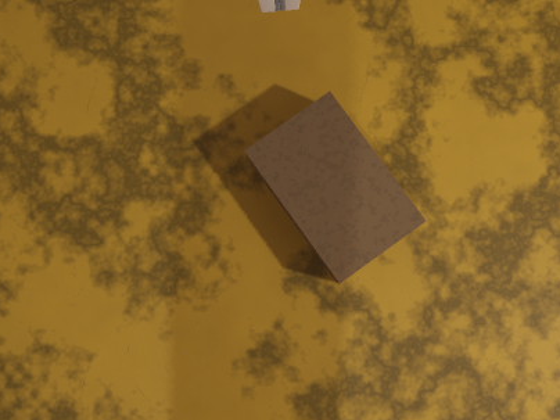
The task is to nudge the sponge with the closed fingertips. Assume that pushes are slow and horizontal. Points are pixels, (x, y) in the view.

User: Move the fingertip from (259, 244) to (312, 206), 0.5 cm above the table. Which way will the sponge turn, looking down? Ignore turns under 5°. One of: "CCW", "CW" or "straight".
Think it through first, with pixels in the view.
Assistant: In the view, it goes mostly right.
The center of mass is at (333, 189).
The push's line passes through the center of mass.
Pushing right, through the center of mass, slides it with almost no turn.
Answer: straight
